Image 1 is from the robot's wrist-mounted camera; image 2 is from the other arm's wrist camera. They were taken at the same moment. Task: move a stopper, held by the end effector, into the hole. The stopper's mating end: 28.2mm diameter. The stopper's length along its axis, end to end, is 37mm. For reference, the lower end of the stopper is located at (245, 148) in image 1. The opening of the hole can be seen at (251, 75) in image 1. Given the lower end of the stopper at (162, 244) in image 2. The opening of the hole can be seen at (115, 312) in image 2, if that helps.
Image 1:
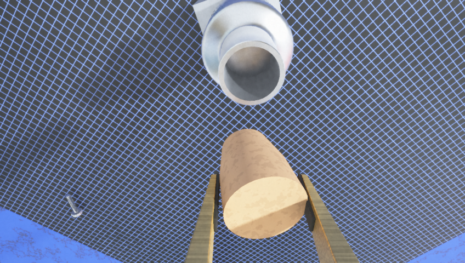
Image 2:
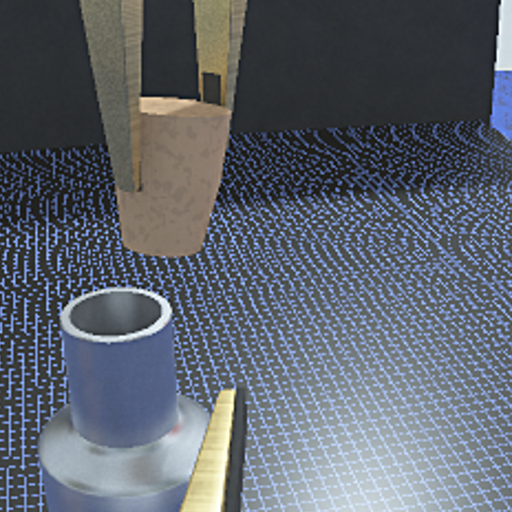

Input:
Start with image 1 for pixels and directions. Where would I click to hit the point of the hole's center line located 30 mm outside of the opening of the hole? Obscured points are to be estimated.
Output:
(255, 99)
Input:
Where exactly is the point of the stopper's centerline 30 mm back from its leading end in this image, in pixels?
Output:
(261, 195)
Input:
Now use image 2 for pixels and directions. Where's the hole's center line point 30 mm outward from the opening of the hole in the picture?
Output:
(108, 220)
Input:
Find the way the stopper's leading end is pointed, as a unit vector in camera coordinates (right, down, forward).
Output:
[-0.12, 0.95, 0.30]
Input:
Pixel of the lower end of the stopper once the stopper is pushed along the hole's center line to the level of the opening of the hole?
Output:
(167, 342)
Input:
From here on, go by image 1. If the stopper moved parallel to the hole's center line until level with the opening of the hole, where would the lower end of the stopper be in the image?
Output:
(242, 117)
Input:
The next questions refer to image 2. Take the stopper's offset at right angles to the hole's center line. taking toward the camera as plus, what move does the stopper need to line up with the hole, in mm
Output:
-20.1 mm
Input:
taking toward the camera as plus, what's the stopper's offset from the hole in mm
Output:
+20.1 mm
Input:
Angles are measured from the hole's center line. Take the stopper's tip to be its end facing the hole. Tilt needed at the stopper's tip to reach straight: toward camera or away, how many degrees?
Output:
Away, 6°
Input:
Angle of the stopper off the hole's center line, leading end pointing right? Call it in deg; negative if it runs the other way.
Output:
-7
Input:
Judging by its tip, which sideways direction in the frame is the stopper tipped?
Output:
Left
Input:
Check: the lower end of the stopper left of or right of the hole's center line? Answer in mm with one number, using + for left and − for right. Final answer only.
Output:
-14.6
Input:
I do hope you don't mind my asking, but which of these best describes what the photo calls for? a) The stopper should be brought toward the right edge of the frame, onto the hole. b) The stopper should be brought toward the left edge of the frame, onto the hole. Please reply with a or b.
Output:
b
